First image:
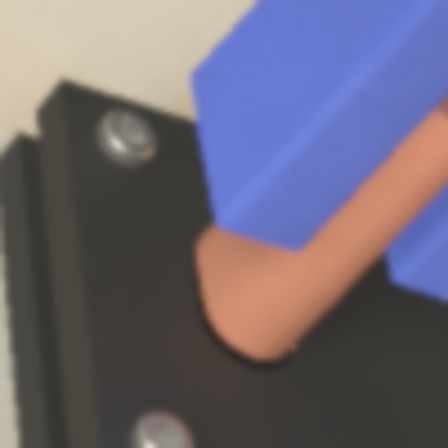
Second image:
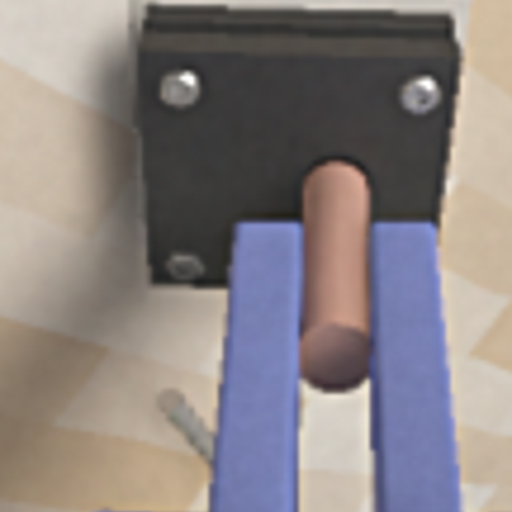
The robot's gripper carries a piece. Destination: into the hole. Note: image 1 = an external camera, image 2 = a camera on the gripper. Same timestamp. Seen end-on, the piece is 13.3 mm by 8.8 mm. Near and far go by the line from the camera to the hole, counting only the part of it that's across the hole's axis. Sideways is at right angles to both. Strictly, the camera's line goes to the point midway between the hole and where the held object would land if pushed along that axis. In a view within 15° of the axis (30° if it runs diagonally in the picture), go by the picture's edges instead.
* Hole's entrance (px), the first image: [243, 303]
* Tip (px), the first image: [244, 294]
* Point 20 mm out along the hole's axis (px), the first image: [369, 156]
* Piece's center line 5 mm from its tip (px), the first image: [277, 258]
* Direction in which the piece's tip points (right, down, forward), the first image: [-0.58, 0.67, 0.47]
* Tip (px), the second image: [335, 199]
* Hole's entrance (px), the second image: [335, 194]
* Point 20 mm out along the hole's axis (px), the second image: [342, 292]
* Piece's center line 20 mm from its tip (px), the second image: [335, 298]
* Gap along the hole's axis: 0.4 mm
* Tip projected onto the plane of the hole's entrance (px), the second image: [335, 198]
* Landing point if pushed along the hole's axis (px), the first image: [242, 296]
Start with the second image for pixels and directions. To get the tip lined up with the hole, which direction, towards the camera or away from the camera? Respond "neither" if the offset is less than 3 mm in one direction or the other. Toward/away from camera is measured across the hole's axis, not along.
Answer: neither
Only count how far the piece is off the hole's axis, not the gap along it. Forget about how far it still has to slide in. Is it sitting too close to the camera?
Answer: No
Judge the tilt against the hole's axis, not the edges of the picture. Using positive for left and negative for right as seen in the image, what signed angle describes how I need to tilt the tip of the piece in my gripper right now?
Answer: 3°
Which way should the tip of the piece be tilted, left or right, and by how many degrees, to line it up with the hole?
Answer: Left, 3 degrees
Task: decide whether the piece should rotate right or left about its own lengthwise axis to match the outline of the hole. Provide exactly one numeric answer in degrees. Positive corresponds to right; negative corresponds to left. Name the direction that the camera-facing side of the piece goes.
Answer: 3
